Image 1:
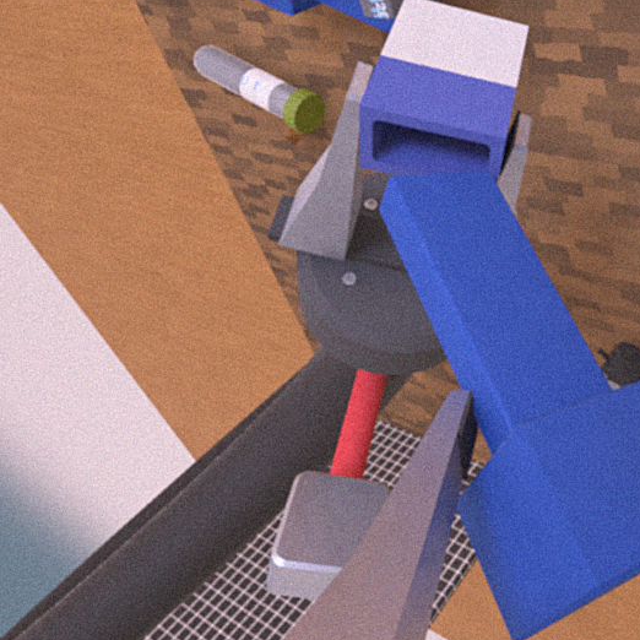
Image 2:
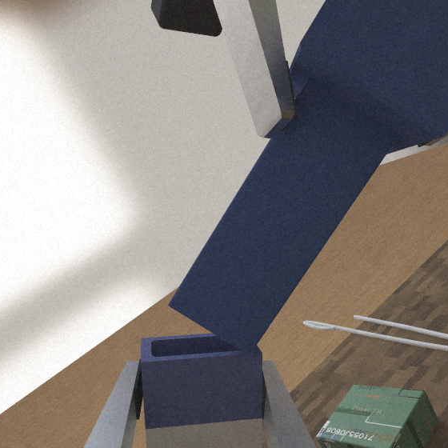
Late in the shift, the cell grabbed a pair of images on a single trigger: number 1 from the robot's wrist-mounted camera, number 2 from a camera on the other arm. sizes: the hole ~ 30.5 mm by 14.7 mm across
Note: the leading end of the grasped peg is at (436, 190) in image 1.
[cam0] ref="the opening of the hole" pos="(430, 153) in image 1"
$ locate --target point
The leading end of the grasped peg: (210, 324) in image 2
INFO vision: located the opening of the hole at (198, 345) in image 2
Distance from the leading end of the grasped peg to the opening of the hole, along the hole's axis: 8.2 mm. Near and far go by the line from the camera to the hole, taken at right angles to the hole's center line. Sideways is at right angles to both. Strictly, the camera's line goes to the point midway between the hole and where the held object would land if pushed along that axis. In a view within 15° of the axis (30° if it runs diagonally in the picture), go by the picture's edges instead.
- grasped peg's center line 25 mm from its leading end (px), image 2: (253, 257)
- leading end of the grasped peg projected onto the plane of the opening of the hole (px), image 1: (442, 169)
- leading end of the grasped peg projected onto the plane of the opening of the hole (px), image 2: (210, 349)
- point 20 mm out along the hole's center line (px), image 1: (414, 206)
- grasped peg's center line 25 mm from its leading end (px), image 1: (474, 264)
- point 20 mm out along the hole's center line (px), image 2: (196, 285)
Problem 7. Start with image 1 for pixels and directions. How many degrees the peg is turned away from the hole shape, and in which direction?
12° clockwise
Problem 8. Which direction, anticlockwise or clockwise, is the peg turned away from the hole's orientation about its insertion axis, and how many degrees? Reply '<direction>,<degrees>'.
clockwise,12
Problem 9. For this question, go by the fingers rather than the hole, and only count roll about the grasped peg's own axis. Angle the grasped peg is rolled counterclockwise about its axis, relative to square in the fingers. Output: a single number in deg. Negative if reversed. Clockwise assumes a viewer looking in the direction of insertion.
-29
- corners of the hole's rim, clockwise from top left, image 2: (150, 340), (239, 334), (249, 349), (151, 357)
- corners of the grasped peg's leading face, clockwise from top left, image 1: (389, 176), (491, 170), (476, 202), (378, 211)
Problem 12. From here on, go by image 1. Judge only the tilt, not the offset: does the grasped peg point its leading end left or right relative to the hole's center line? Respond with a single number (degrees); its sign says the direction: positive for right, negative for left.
-33
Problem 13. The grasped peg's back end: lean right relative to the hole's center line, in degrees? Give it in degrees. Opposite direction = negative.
33
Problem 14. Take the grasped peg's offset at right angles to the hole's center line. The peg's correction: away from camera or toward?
Toward the camera.
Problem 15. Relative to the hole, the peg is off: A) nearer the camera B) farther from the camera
B
